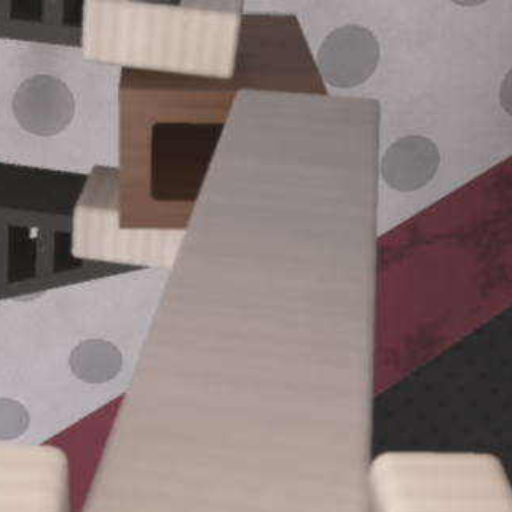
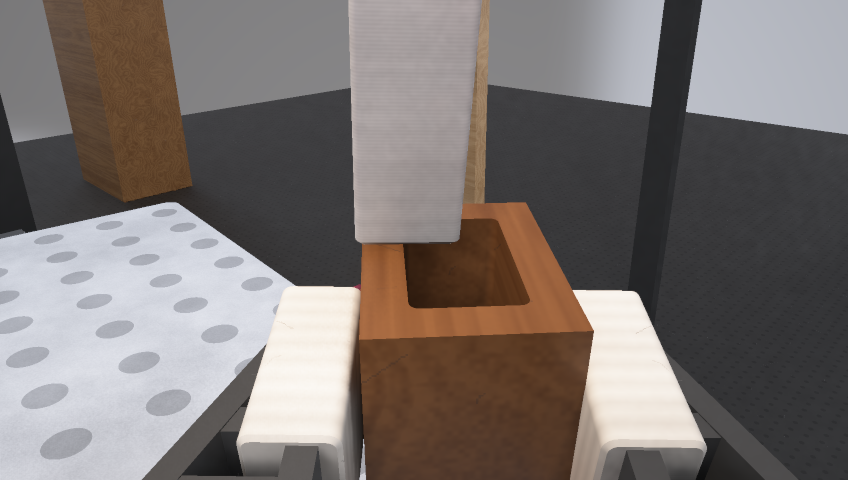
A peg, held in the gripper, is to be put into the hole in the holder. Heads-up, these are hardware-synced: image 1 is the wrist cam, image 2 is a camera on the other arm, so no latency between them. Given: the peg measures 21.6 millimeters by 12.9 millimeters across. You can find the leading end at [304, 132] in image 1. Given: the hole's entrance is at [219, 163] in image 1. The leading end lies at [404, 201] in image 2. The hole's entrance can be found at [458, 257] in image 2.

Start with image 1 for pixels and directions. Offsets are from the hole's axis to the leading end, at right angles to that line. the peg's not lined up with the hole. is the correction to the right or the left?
to the left

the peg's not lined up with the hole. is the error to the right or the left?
to the right

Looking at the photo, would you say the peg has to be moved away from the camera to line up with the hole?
Yes

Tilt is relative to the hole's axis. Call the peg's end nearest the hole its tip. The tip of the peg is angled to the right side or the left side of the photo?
It is angled to the right side.

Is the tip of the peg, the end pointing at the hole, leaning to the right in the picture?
Yes

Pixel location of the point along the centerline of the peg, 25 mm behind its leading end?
[291, 199]

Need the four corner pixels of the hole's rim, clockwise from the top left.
[151, 122], [291, 124], [284, 202], [150, 200]

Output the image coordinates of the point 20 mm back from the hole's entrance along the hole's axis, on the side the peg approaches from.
[224, 215]

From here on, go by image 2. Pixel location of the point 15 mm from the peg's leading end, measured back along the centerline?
[406, 99]

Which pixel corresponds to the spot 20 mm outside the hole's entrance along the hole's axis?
[464, 93]

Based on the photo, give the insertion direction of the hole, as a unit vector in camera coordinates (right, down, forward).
[-0.01, 0.89, 0.45]

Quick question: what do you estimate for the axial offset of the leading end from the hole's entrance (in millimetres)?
2.0

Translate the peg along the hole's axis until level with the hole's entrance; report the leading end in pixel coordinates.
[404, 214]

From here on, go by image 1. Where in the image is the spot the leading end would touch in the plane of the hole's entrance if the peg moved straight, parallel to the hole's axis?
[303, 128]
